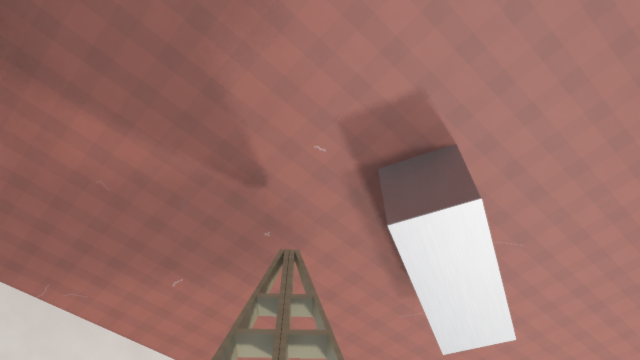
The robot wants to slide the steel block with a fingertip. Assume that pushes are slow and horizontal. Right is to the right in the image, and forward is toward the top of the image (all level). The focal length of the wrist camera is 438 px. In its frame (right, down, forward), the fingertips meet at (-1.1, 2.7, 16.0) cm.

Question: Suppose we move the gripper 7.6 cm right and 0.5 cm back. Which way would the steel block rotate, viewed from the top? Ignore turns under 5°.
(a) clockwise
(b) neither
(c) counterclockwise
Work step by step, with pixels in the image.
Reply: The push goes from (289, 254) to (495, 264).
In the image, it goes mostly right.
The center of mass is at (449, 257). Projected to the push's height, it's at (454, 273).
The push's line passes above the center of mass.
Pushing right, above the center of mass, turns it clockwise.
Answer: a

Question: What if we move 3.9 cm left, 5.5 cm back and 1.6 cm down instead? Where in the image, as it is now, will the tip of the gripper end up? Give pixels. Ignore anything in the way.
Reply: (213, 310)

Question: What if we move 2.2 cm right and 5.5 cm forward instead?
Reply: (359, 120)

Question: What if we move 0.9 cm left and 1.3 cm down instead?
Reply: (267, 229)

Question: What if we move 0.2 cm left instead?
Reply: (283, 254)

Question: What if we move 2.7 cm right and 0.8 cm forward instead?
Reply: (365, 238)
